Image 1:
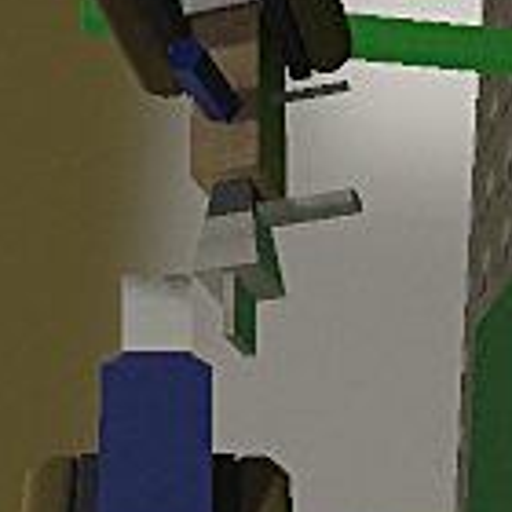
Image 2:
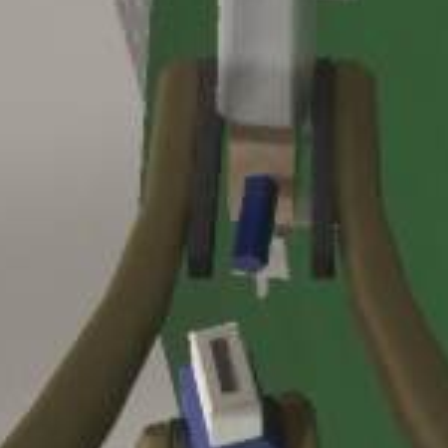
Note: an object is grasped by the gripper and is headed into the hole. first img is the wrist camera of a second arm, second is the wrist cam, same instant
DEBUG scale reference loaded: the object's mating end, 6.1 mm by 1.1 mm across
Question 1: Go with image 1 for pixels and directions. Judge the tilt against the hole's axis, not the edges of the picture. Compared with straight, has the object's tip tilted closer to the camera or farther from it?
Farther from the camera.

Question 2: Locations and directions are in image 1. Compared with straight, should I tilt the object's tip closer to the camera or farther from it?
Closer to the camera.

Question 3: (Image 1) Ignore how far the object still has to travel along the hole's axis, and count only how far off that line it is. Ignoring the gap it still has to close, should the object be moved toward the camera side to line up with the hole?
Yes

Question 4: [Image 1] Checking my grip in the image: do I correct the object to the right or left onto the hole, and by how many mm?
Left, 6.9 mm

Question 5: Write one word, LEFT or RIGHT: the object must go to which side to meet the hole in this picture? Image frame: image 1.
LEFT

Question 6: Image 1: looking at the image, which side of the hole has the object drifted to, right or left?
right
